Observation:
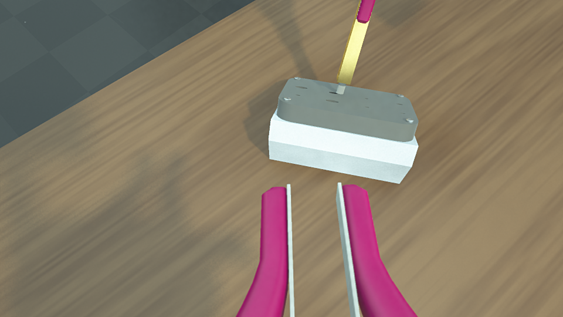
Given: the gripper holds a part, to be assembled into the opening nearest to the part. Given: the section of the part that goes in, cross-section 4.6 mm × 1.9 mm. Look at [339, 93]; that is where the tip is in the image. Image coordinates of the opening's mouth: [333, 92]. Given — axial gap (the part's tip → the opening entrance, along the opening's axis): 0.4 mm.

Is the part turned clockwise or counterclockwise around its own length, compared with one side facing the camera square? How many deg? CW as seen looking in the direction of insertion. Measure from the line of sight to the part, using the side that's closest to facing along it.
Can't tell exactly from this view: somewhere between 45 degrees clockwise and 17 degrees counterclockwise. I'd look again from closer, or from another side.
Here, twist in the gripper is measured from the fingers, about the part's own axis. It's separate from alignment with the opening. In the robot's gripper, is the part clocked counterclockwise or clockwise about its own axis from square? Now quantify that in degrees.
Can't tell exactly from this view: somewhere between 9 degrees clockwise and 52 degrees counterclockwise. A closer look or another angle would help.
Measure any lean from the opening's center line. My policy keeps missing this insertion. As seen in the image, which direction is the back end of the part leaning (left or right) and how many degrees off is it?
Right, 5 degrees
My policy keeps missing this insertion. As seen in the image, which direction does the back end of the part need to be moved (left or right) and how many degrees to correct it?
Left, 5 degrees
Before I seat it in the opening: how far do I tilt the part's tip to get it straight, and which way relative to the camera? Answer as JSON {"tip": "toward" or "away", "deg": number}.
{"tip": "toward", "deg": 11}
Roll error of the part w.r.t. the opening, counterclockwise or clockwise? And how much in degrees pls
Hard to tell from this view: somewhere between 41 degrees clockwise and 20 degrees counterclockwise. A closer look or another angle would help.
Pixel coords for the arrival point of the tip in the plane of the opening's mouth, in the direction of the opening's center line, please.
[339, 93]
